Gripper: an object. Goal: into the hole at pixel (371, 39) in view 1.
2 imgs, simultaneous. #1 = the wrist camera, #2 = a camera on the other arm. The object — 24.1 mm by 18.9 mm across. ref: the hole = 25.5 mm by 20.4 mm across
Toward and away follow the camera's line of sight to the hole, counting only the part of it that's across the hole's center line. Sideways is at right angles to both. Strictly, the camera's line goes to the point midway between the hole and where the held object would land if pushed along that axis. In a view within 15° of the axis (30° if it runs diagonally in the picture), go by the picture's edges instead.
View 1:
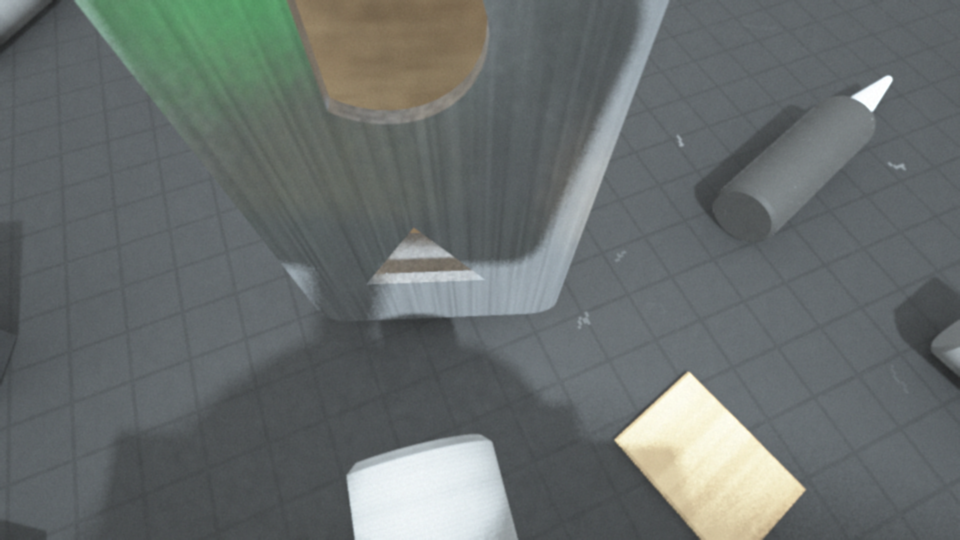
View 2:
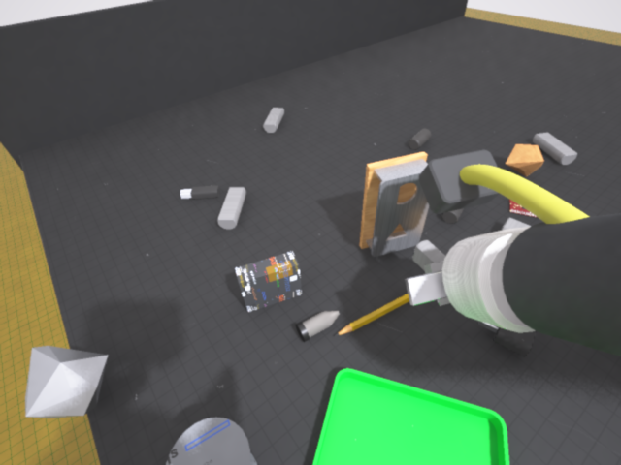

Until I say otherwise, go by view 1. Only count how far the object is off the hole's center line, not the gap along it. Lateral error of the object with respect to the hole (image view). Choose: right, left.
Right
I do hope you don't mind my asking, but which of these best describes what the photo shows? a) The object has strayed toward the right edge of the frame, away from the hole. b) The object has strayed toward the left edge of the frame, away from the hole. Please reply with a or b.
a
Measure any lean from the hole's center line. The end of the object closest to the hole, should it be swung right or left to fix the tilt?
It should be swung right.
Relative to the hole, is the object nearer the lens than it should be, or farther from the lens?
Farther
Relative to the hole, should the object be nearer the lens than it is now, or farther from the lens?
Nearer
